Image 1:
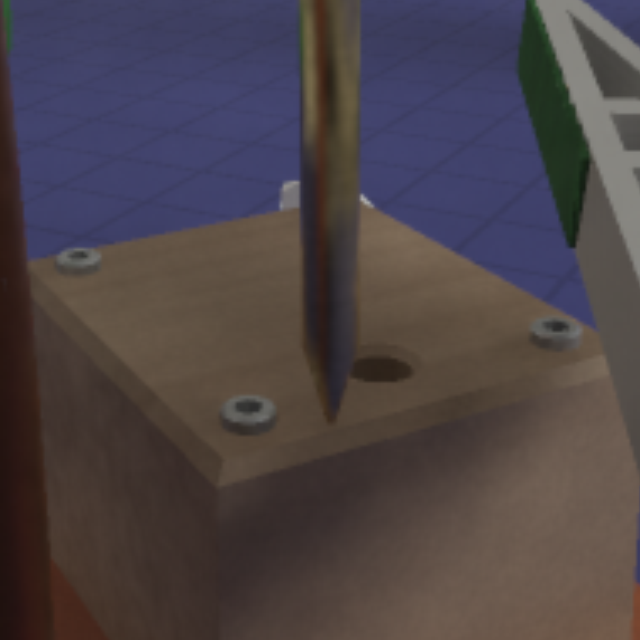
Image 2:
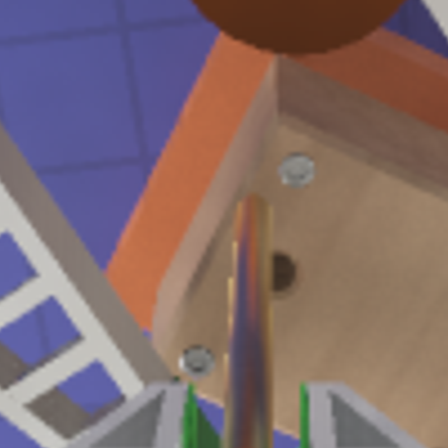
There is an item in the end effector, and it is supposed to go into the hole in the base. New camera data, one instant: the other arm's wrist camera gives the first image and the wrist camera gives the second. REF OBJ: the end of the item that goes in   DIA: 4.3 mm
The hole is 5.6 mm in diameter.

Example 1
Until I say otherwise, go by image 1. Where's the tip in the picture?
[330, 422]
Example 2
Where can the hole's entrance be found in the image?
[379, 362]
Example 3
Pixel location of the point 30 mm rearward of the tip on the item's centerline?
[329, 41]
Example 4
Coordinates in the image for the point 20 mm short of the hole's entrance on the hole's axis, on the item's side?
[380, 133]
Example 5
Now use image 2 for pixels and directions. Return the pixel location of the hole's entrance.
[274, 274]
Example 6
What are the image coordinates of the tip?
[254, 194]
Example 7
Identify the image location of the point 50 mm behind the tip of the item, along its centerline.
[249, 379]
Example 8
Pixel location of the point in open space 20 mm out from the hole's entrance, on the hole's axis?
[275, 343]
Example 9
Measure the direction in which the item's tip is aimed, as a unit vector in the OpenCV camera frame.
[0.00, -0.36, 0.93]
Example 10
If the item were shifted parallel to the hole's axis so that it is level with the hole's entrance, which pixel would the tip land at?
[254, 193]
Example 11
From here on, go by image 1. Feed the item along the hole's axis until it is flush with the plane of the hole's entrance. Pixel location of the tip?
[330, 424]
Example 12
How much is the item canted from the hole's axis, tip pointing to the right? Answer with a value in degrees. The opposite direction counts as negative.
0
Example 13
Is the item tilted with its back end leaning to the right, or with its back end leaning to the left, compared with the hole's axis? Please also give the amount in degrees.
0°
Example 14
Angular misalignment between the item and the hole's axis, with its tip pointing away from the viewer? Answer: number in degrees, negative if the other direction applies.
0
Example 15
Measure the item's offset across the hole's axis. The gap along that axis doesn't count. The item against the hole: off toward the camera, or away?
toward the camera
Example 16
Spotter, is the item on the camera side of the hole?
Yes
